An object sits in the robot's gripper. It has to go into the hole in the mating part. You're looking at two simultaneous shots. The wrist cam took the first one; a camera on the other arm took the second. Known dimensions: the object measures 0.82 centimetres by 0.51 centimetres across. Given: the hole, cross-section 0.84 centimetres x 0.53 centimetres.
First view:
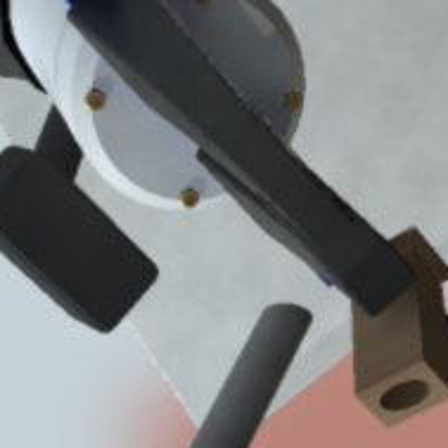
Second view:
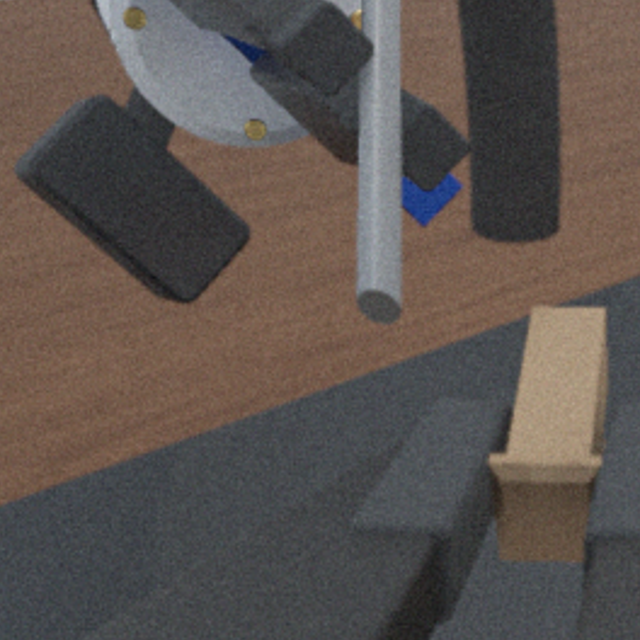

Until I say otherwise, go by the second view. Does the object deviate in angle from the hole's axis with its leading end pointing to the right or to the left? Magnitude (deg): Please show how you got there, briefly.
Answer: Leading end at (379, 307)
50 mm back along its center line: (381, 26)
If it were straight, that would be at (441, 117)
The difference has a component of 72.3 px to the left
At about 6.78 px/mm, that's 72.3 / 6.78 = 10.7 mm
Its back end leans asin(10.7 / 50) = 12° that way, so its leading end points to the right
Answer: 12 degrees right
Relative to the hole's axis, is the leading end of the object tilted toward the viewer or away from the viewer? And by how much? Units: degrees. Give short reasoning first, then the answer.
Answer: Leading end at (379, 307)
50 mm back along its center line: (381, 26)
If it were straight, that would be at (441, 117)
The difference has a component of 83.6 px toward the viewer
At about 5.94 px/mm, that's 83.6 / 5.94 = 14.1 mm
Its back end leans asin(14.1 / 50) = 16° that way, so its leading end points away from the viewer
Answer: 16 degrees away
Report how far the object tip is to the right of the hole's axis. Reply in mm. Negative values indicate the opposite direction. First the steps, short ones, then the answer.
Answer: Leading end at (379, 307), hole at (571, 345)
Gap along the axis ≈ 2.5 mm
Pushed straight in, it lands at (375, 319)
Its miss has a component of 196.9 px to the left
Scale that way ≈ 8.0 px/mm
Offset = 196.9 / 8.0 = 24.6 mm
Answer: -24.6
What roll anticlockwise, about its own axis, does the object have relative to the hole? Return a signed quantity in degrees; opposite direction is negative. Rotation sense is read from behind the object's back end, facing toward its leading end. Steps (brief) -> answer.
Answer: Across its leading end, its midline runs from (360, 310) to (398, 303)
Matched to the hole, that would run from (359, 308) to (399, 305)
So it's rolled about 11° clockwise
Answer: -11
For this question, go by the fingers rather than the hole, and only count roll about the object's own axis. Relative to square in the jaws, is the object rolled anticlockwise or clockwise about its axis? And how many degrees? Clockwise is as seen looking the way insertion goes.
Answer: 27 degrees anticlockwise
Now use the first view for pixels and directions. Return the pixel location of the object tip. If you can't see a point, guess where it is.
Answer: (287, 316)
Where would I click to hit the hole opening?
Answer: (404, 395)
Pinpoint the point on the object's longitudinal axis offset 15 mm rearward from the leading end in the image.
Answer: (247, 393)
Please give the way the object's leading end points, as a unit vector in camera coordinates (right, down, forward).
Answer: [0.35, -0.74, 0.57]
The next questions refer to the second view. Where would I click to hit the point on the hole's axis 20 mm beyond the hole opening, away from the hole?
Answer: (583, 257)
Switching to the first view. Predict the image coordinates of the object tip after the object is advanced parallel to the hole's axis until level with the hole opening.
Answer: (287, 305)
